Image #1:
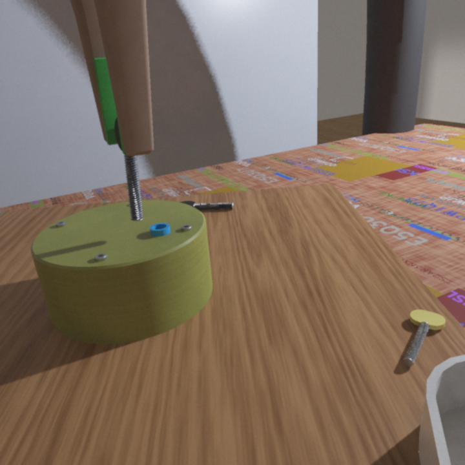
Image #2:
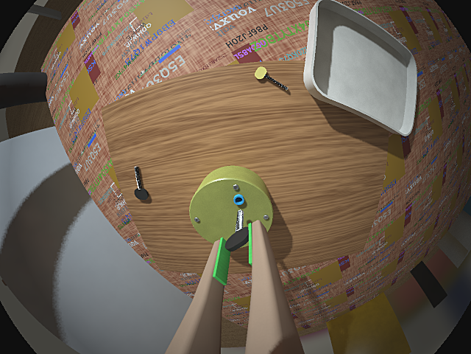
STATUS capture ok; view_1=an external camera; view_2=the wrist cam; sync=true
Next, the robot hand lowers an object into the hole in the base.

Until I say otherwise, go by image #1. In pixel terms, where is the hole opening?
[159, 226]
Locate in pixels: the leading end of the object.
[137, 219]
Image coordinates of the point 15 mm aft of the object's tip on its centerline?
[133, 188]
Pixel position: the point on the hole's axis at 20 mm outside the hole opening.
[153, 186]
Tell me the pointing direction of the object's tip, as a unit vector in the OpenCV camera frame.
[0.01, 0.92, 0.39]
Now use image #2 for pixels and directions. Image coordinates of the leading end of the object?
[240, 212]
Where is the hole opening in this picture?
[238, 200]
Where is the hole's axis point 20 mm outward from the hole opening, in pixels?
[237, 212]
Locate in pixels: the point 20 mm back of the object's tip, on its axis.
[239, 224]
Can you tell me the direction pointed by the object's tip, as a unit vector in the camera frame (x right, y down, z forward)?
[0.07, -0.29, 0.95]
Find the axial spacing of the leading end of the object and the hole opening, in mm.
5.0
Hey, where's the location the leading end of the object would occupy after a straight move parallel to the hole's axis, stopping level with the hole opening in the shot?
[240, 209]
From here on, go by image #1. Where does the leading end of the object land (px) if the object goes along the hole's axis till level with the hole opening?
[138, 228]
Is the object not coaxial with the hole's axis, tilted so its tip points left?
yes
